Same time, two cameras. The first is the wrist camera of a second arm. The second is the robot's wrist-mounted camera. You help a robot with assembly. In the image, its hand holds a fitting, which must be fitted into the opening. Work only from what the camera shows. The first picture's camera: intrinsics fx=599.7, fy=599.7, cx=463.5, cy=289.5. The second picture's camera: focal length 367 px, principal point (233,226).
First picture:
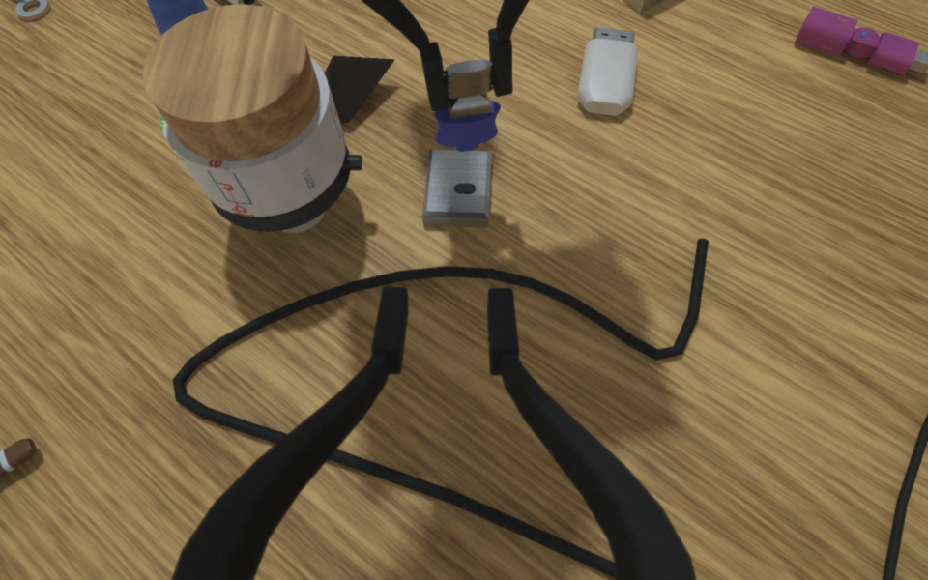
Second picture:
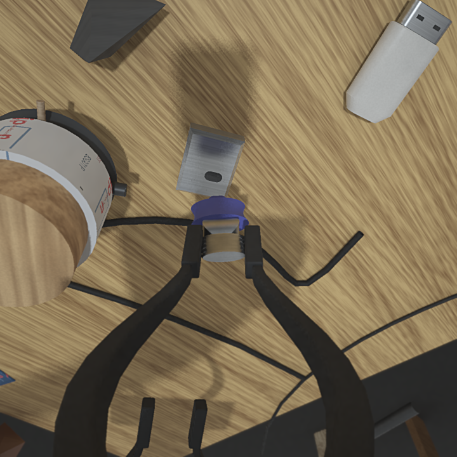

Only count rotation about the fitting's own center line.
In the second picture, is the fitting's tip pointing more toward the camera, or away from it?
away
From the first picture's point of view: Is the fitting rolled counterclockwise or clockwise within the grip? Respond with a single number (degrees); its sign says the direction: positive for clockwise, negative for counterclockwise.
0
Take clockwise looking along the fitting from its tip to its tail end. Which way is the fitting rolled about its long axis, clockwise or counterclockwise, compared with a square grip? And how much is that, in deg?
0°
